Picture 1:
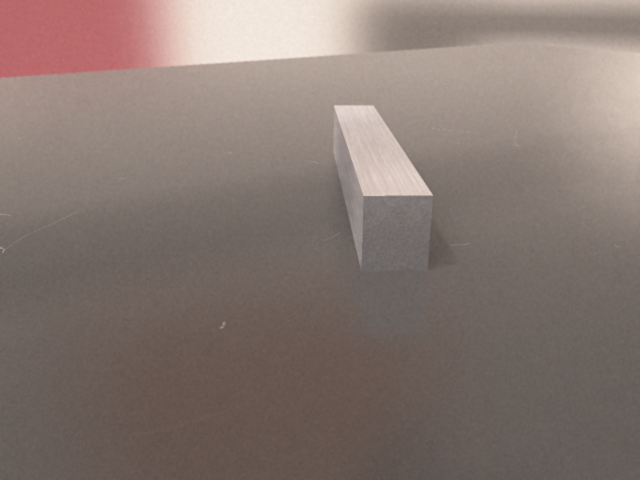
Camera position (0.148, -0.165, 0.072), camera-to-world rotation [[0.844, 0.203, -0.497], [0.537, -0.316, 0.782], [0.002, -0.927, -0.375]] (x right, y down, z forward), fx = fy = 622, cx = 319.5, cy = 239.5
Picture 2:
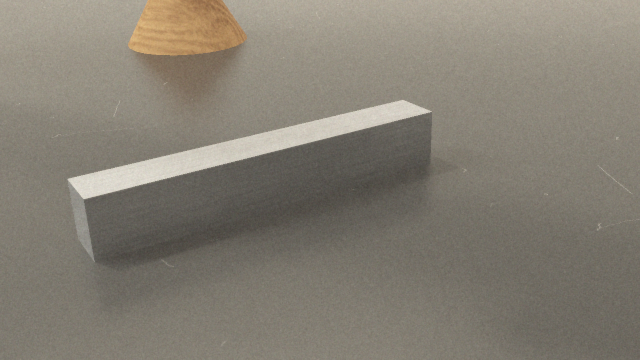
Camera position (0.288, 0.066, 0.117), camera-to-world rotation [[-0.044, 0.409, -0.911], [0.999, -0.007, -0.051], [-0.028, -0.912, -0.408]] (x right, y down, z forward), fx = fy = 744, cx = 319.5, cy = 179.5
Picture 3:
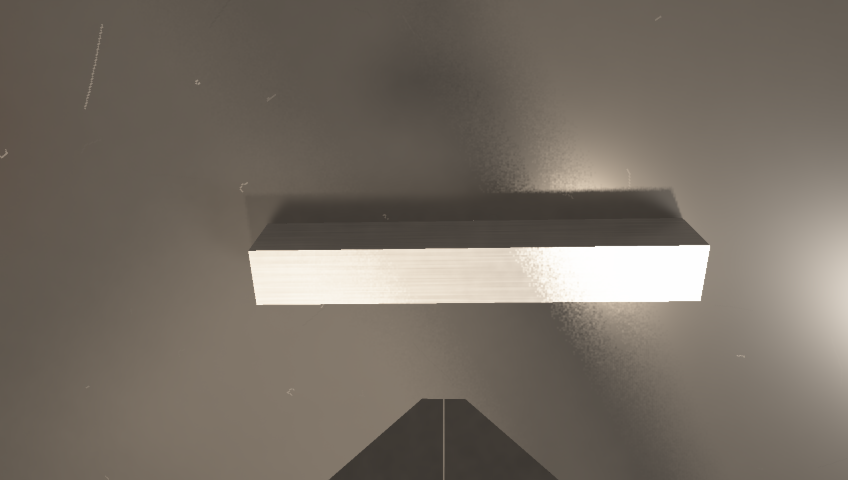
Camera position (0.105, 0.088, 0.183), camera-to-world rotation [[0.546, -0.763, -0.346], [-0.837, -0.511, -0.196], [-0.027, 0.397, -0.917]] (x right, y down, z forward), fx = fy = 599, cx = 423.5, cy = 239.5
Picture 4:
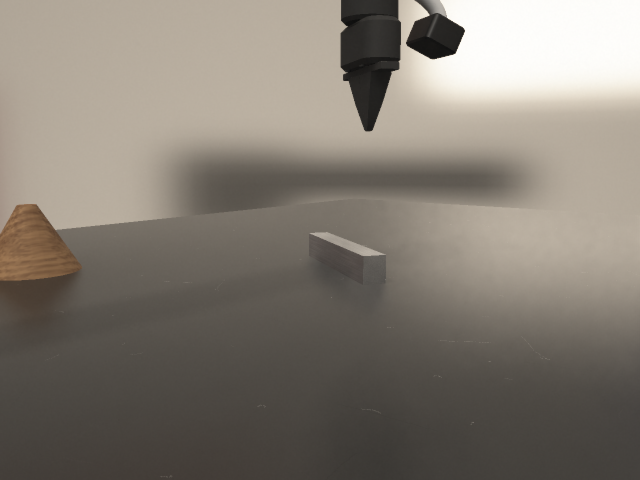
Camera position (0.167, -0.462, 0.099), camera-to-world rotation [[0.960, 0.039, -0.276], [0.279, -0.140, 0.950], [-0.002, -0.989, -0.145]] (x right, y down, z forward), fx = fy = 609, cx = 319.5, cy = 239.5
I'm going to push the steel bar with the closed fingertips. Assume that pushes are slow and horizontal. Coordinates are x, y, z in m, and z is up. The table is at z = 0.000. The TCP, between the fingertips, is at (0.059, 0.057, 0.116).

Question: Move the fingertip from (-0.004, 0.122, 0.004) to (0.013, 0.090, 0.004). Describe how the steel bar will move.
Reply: It slides along with almost no turn.
